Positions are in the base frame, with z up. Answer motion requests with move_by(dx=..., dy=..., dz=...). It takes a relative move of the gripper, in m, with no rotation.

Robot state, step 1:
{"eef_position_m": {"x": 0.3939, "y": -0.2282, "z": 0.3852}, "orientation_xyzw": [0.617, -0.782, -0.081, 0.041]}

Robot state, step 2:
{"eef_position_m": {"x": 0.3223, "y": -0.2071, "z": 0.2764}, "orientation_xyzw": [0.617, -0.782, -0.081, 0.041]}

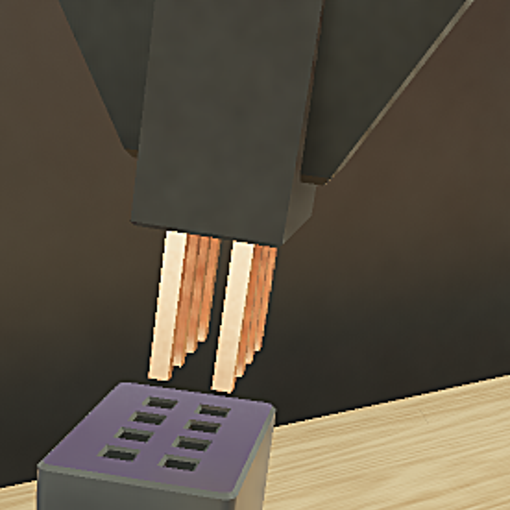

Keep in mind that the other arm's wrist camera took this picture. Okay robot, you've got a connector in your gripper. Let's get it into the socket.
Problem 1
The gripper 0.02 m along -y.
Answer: move_by(dx=0.0000, dy=-0.0200, dz=0.0000)
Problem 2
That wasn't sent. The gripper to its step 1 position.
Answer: move_by(dx=0.0716, dy=-0.0211, dz=0.1088)
